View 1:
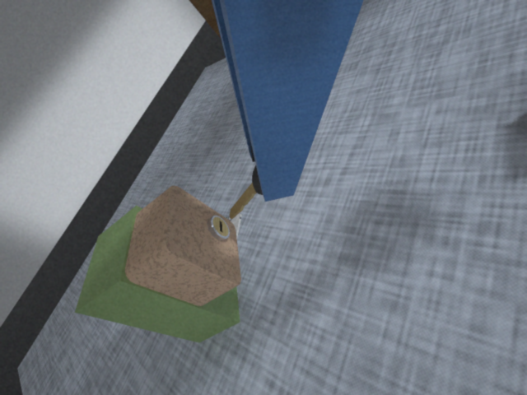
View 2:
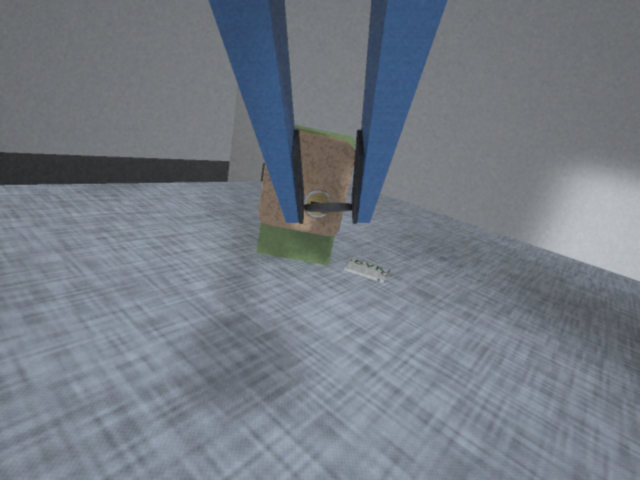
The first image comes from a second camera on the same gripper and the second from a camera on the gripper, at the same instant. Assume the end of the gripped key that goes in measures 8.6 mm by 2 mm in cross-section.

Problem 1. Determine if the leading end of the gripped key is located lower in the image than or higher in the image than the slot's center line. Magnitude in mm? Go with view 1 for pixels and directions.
1.4 mm higher

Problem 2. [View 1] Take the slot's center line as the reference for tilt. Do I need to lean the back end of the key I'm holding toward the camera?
No.

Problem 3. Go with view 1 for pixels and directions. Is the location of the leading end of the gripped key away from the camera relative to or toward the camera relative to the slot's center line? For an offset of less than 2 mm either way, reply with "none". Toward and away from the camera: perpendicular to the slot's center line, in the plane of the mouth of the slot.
Away

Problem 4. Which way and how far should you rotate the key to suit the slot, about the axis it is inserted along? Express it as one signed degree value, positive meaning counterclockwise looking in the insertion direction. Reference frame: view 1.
-12°

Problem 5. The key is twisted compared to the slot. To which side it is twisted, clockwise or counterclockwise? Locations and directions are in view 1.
Counterclockwise

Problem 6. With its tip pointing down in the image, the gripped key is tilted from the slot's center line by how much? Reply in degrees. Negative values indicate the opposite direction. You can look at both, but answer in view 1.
12

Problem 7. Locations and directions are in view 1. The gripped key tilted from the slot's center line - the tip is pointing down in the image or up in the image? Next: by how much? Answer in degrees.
12° down

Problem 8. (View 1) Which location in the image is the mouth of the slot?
(220, 226)

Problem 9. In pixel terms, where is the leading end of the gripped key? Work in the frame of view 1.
(230, 217)

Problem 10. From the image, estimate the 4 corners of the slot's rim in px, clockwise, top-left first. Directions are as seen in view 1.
(219, 220), (221, 222), (222, 232), (219, 231)

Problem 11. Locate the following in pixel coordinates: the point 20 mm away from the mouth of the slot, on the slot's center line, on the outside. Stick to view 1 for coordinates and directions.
(244, 211)

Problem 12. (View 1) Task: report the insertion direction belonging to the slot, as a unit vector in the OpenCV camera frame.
[-0.79, 0.52, 0.34]

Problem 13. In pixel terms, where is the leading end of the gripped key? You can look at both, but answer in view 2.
(324, 212)

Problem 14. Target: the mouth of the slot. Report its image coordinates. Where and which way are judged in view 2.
(317, 204)

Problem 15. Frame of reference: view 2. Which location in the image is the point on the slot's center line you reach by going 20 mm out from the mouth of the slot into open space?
(317, 212)

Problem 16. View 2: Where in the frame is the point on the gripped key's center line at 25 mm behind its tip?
(326, 209)

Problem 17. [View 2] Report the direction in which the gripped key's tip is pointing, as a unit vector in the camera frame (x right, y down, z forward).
[-0.05, -0.04, 1.00]

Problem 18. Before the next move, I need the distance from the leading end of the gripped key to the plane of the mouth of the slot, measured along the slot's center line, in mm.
7.4

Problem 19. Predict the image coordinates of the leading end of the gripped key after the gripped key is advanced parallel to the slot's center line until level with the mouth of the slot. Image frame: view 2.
(324, 209)

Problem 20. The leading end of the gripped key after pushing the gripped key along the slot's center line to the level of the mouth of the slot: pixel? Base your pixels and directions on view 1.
(222, 222)
